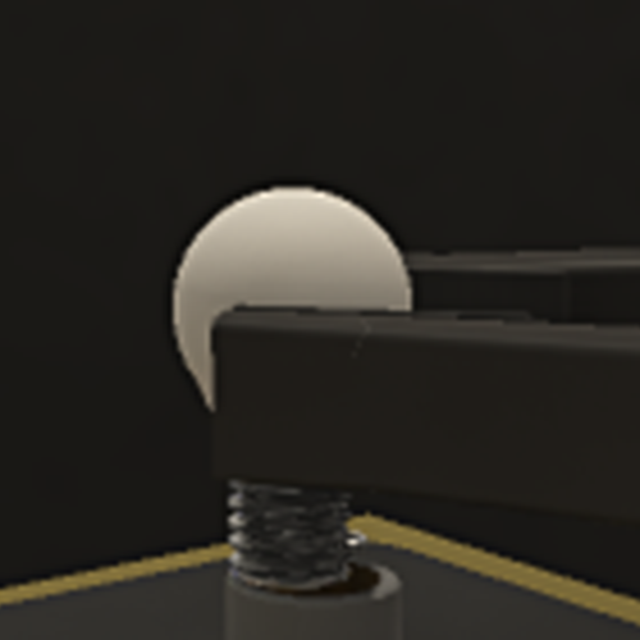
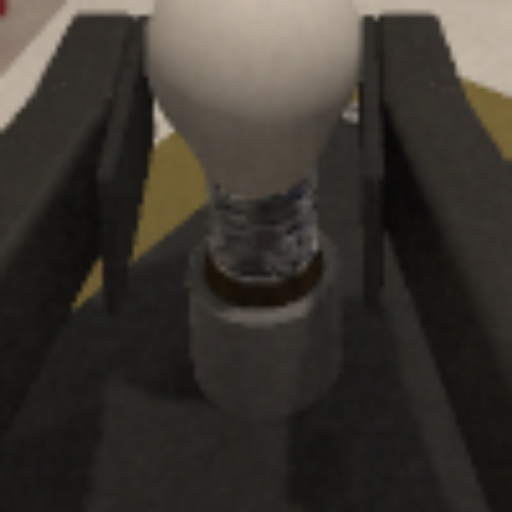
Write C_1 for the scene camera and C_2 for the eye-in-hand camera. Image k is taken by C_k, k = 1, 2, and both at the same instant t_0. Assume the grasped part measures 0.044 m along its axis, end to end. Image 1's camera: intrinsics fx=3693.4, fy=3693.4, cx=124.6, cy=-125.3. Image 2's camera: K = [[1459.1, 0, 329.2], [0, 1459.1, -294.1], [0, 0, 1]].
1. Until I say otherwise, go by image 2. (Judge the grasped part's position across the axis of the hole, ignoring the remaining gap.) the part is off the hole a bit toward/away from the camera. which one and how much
away, 3 mm
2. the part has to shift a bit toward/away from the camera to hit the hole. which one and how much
toward, 3 mm
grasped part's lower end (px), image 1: [289, 574]
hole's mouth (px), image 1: [313, 577]
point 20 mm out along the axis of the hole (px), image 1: [315, 402]
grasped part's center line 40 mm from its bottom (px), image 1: [293, 223]
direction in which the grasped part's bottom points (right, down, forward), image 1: [-0.01, 1.00, 0.09]
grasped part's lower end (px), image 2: [263, 250]
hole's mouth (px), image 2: [263, 266]
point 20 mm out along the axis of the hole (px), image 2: [257, 134]
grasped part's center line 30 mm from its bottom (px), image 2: [254, 50]
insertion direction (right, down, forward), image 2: [0.02, 0.94, 0.34]
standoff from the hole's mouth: 0 mm
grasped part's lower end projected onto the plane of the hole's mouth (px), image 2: [263, 251]
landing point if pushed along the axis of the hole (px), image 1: [289, 575]
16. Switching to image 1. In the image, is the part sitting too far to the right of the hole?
No
